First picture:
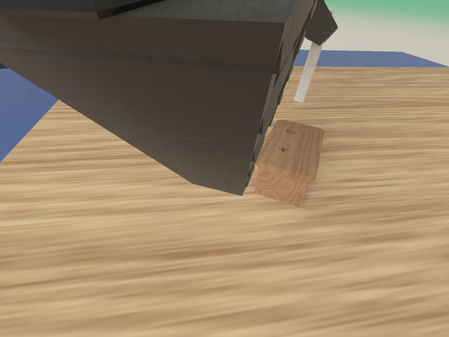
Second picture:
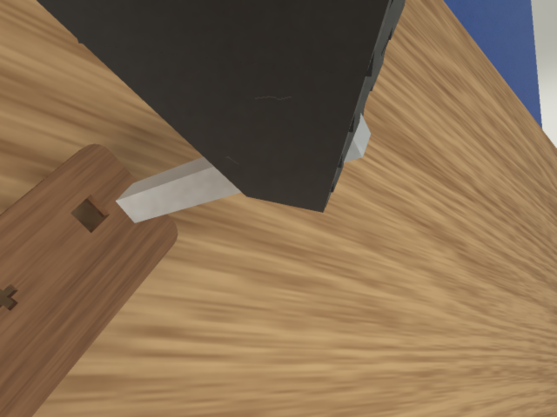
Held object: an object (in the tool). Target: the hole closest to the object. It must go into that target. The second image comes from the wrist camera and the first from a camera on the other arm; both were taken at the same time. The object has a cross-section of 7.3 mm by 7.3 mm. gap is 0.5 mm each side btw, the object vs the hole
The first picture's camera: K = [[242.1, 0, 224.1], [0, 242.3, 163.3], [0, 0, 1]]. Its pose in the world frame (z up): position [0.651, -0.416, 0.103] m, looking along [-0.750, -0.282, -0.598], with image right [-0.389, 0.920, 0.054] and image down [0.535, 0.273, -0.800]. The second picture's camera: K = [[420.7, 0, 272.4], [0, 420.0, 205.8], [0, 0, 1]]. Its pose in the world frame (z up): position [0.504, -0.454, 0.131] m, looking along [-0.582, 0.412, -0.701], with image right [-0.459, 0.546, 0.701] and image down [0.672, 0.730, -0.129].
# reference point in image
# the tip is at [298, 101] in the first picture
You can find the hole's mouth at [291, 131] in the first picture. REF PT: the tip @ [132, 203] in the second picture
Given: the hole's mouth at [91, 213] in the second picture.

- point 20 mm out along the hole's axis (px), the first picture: [296, 109]
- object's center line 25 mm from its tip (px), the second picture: [202, 180]
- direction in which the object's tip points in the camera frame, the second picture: [-0.80, 0.20, 0.56]
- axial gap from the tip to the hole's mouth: 27.2 mm
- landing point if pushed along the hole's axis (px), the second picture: [90, 215]
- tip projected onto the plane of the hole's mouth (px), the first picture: [291, 131]

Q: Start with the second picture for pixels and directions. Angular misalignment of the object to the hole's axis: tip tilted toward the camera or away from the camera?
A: toward

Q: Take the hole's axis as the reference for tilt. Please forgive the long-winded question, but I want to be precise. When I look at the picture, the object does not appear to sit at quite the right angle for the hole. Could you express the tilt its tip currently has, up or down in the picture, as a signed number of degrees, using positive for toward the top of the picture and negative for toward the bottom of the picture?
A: -2°

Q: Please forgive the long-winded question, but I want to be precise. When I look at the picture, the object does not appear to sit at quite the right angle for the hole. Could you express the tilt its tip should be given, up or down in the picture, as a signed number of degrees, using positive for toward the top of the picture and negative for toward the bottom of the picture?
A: +2°

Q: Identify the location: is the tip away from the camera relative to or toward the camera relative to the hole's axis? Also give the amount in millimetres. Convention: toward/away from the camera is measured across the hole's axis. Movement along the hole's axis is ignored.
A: toward, 0.5 mm
